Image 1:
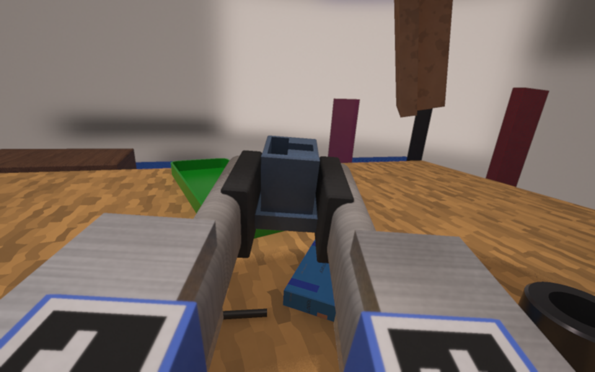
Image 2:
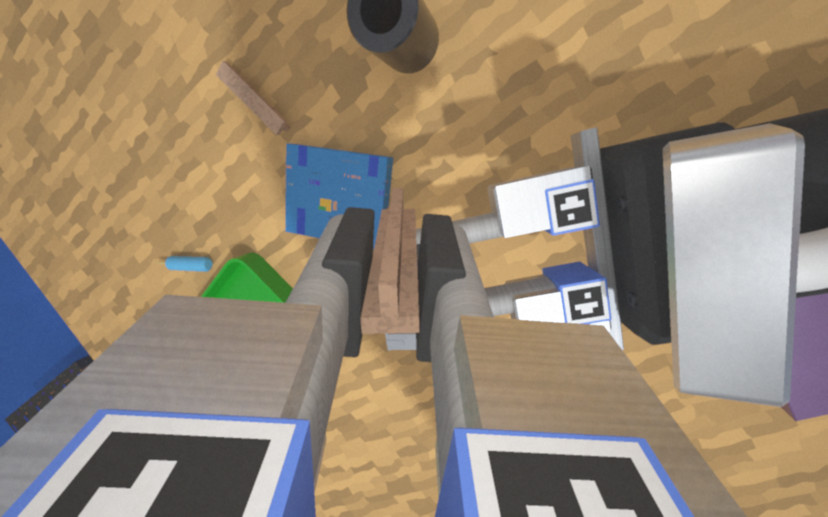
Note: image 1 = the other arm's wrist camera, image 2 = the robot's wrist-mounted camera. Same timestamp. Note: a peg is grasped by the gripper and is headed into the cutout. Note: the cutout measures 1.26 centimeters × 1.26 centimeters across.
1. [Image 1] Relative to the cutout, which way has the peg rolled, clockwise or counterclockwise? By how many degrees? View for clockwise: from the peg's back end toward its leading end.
clockwise, 12°

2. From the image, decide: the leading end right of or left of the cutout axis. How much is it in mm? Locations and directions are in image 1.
right, 32.4 mm

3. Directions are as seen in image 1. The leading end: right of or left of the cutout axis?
right

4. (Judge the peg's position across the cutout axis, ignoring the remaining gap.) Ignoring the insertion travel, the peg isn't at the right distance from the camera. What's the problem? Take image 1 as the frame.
It's too far from the camera.

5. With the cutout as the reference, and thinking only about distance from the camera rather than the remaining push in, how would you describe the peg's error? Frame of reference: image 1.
Further from the camera than the target

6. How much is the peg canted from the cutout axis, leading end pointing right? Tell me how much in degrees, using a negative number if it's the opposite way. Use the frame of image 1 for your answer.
16

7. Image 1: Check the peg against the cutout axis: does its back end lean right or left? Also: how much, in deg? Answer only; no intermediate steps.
left, 16°
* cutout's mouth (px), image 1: [291, 146]
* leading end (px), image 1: [420, 108]
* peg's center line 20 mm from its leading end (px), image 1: [422, 21]
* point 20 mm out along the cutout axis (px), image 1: [297, 70]
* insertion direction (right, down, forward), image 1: [-0.08, 0.85, 0.52]
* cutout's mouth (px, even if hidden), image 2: [423, 287]
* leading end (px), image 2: [398, 204]
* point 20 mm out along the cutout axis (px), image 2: [421, 305]
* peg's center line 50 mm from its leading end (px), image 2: [391, 286]
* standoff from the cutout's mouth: 13.4 mm
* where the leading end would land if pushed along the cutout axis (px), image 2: [401, 202]
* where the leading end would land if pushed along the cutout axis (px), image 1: [405, 154]

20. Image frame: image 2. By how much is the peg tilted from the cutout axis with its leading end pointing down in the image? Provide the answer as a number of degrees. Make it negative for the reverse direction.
-16

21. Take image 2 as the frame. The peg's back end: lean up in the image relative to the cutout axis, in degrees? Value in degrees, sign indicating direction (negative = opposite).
-16
